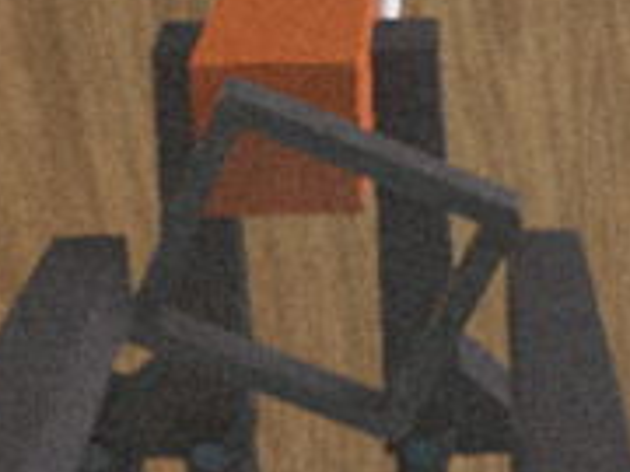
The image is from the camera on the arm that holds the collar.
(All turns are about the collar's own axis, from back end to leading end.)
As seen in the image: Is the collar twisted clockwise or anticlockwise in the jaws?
Clockwise

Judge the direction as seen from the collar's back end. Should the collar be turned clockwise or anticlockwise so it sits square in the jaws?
Anticlockwise

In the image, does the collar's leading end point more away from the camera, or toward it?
Away

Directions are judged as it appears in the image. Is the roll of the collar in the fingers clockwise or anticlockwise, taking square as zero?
Clockwise

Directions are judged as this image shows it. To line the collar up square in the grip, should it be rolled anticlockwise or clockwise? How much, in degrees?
Anticlockwise, 25°
